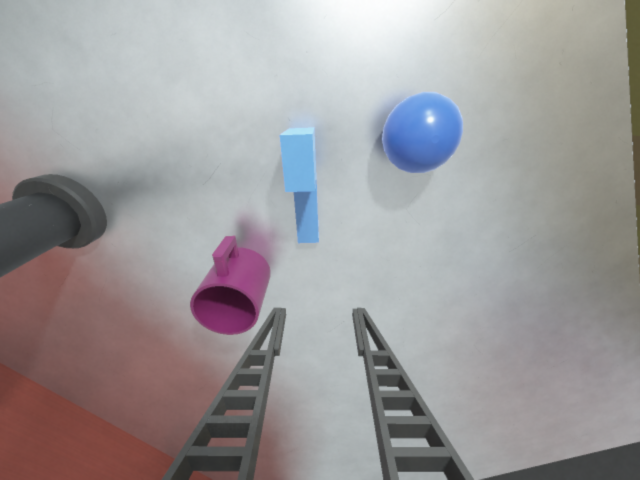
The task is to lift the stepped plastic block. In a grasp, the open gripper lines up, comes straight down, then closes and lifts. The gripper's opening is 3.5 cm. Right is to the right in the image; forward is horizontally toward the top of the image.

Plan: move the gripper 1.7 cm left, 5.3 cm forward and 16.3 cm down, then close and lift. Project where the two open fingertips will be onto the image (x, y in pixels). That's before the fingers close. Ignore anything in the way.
[285, 155] and [320, 156]

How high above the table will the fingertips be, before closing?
3.2 cm

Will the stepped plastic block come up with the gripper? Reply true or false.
true
